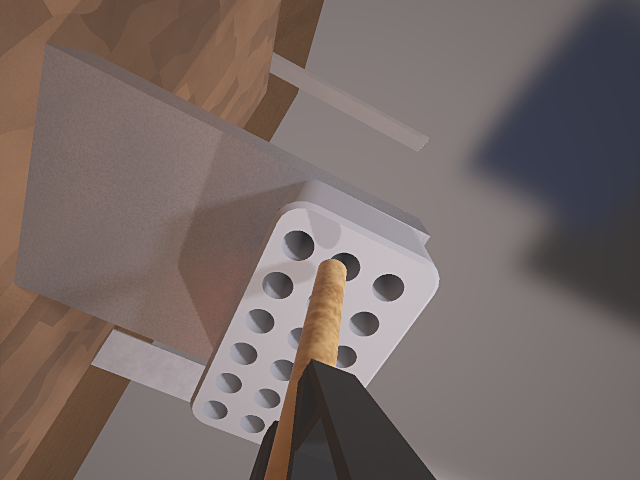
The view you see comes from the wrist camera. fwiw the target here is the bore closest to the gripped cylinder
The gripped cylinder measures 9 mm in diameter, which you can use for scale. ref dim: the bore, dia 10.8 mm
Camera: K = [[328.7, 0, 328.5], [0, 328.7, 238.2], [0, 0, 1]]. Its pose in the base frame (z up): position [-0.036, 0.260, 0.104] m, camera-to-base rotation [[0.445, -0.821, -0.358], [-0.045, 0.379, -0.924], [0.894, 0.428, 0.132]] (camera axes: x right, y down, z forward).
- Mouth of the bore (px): x=343, y=267
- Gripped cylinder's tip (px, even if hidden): x=332, y=269
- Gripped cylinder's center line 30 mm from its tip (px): x=319, y=339
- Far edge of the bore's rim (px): x=343, y=281
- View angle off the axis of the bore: 27°
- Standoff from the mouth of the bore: 5.0 mm
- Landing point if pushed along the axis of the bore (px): x=333, y=262
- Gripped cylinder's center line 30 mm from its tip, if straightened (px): x=327, y=329

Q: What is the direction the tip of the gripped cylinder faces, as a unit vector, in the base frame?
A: [0.11, -0.99, 0.02]

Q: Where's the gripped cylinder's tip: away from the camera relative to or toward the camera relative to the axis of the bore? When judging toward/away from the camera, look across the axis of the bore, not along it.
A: Toward

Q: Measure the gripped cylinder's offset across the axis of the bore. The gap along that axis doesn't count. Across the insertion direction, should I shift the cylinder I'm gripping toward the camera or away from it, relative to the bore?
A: I should shift it away from the camera.

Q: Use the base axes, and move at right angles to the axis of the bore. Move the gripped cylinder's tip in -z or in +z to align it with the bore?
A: +z

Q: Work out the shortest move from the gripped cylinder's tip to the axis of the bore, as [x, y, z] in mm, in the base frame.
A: [0.0, 0.0, 4.1]

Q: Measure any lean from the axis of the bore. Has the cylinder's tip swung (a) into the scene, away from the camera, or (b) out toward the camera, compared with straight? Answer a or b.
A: b

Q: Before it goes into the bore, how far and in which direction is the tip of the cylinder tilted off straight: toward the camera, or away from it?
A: 6° toward the camera

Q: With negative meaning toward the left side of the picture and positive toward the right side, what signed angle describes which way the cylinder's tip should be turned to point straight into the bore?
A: -4°

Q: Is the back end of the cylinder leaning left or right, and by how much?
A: Left, 4°
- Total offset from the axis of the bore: 4.1 mm
